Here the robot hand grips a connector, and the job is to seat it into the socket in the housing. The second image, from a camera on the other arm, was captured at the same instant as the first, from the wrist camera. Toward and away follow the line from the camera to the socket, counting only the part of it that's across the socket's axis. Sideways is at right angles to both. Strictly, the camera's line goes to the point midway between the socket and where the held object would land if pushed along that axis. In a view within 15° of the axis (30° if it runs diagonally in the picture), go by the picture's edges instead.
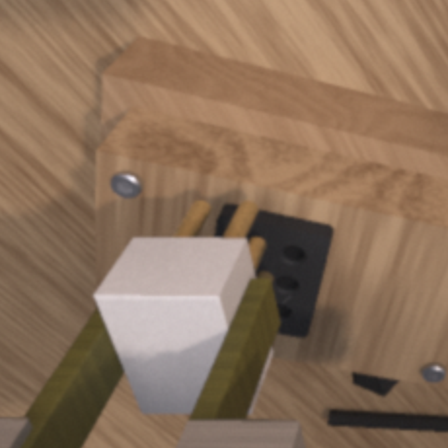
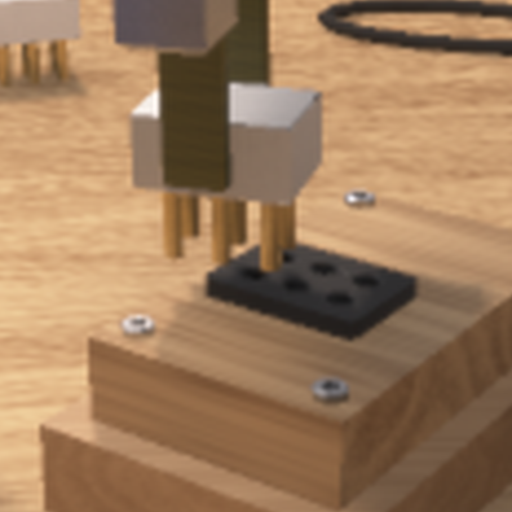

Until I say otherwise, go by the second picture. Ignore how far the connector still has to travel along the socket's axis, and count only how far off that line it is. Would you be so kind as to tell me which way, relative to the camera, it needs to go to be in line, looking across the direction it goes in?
Toward the camera

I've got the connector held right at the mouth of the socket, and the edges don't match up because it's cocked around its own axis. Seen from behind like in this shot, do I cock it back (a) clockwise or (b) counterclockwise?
a

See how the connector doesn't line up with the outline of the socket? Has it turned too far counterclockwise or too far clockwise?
counterclockwise

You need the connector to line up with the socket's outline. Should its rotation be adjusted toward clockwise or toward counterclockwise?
It should be adjusted toward clockwise.

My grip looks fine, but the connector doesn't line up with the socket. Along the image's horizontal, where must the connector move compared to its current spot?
To the right of it.
